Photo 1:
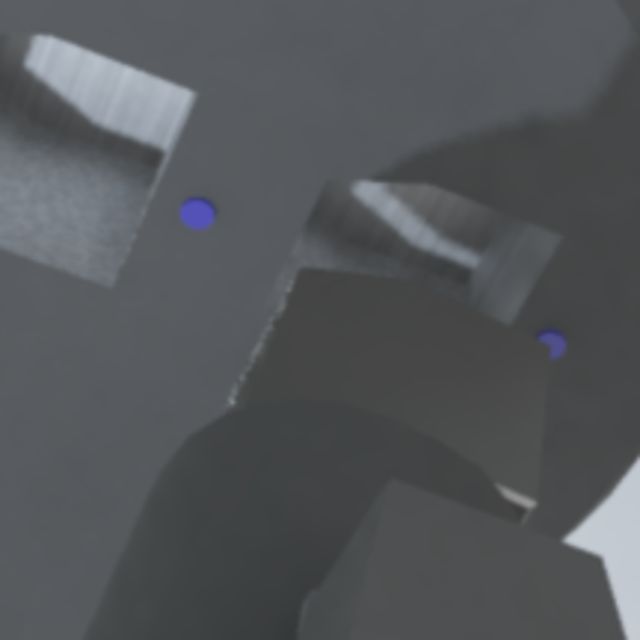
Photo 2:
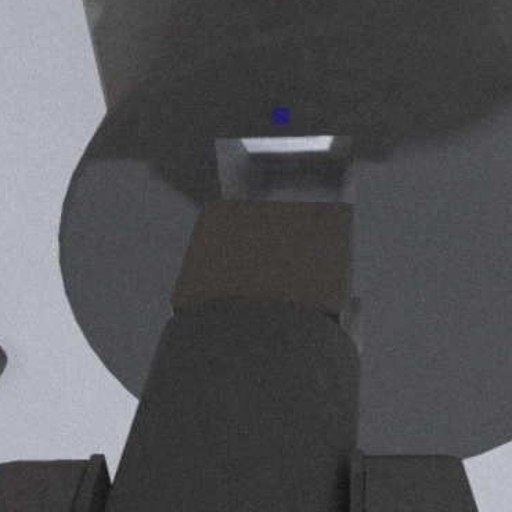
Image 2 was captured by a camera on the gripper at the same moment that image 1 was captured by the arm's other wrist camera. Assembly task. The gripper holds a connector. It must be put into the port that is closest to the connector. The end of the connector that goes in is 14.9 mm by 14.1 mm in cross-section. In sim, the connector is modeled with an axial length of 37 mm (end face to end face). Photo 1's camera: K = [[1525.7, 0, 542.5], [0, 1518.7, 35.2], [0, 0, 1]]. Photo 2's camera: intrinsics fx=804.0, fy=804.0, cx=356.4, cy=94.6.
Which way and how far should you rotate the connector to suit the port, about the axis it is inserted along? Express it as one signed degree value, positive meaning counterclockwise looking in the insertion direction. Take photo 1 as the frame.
+2°
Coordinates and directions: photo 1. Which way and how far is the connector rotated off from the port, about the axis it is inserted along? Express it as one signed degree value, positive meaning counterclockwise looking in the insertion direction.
-2°
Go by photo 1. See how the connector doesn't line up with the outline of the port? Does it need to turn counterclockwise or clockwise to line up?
counterclockwise
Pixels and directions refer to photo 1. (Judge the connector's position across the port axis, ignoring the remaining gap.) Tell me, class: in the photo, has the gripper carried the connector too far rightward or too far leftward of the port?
It has carried it too far leftward.
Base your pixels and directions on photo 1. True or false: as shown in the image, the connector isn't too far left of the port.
False
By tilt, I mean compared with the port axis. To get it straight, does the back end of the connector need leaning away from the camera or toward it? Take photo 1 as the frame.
Away from the camera
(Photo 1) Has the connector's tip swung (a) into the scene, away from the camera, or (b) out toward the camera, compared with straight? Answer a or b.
a
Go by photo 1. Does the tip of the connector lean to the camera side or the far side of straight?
It leans to the far side, by 5°.
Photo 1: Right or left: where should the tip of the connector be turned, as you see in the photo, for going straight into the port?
left
